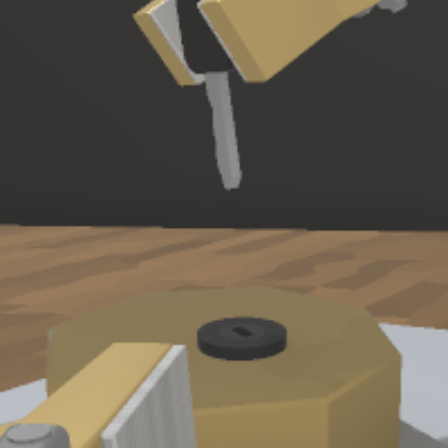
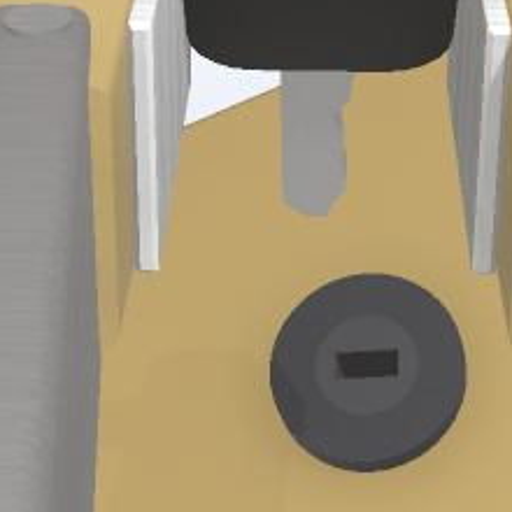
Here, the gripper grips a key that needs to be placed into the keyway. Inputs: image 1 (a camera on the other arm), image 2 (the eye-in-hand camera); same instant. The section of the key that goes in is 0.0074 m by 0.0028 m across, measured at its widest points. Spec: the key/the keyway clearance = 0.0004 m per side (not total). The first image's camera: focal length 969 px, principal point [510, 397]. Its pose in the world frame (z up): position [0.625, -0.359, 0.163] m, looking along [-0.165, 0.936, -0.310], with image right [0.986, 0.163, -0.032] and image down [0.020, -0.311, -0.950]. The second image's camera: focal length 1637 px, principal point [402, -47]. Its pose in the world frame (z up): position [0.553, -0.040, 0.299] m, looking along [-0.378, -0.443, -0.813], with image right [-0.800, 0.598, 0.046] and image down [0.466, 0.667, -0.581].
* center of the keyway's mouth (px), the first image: [242, 331]
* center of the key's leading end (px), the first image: [231, 188]
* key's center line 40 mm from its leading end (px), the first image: [209, 31]
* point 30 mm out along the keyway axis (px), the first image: [238, 231]
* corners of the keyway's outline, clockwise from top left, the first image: [229, 329], [240, 326], [255, 334], [244, 337]
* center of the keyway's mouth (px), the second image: [366, 364]
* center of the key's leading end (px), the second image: [317, 204]
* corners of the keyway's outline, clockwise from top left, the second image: [335, 353], [397, 349], [398, 375], [335, 379]
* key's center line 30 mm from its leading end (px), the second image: [319, 53]
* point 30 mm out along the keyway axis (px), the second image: [333, 266]
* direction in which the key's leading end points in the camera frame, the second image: [-0.05, 0.60, 0.80]
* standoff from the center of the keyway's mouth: 42 mm
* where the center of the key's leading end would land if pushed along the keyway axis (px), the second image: [365, 352]
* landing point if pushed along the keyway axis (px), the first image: [237, 333]

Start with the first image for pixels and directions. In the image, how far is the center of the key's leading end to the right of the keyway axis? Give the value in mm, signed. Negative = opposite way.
-1

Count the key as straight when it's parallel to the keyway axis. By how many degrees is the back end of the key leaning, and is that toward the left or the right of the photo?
5°, toward the left.

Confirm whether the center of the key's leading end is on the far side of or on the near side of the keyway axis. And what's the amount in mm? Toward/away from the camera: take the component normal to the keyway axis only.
near side, 1 mm

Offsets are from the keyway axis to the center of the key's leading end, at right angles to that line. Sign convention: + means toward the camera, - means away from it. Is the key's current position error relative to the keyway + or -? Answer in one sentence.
The error is +.

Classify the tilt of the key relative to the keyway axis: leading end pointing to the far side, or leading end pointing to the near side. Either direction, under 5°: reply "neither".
near side

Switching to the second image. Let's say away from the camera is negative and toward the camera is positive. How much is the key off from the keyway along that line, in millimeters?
-2 mm

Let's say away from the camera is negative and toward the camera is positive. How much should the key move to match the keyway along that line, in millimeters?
+2 mm
